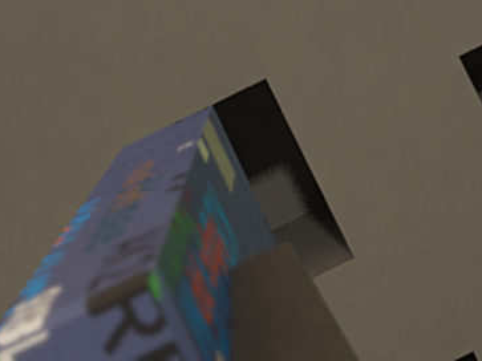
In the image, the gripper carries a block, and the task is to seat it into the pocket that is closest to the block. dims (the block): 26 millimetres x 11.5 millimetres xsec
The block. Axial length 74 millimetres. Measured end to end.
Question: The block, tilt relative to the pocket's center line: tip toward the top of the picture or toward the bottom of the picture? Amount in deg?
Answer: 2 degrees down
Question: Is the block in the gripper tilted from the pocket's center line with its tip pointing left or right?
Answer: right
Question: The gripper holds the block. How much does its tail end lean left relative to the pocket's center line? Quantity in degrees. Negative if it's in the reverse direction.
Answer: 2
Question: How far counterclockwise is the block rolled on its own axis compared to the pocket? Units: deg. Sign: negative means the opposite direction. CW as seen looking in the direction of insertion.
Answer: -1
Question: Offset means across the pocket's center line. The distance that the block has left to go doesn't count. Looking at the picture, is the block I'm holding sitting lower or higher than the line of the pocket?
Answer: higher
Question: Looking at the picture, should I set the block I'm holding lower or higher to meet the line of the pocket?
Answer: lower
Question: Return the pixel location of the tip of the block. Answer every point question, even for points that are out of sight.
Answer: [215, 228]
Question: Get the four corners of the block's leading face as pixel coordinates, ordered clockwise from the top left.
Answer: [131, 149], [209, 112], [301, 307], [222, 345]
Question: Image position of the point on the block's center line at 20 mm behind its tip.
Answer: [207, 272]
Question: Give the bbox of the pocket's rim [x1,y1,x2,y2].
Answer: [179, 78, 354, 300]
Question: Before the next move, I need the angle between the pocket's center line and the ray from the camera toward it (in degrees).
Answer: 13
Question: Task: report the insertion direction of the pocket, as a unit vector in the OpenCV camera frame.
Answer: [0.01, 0.02, 1.00]
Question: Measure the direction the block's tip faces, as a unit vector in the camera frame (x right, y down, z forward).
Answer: [0.04, 0.06, 1.00]
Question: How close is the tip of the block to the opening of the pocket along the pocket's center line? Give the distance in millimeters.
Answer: Hard to tell from nearly end-on: roughly 21 to 41 mm. A look from the side would help.
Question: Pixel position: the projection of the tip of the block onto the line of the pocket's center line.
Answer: [273, 254]
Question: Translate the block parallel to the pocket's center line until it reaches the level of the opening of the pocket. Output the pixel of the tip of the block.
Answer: [219, 167]
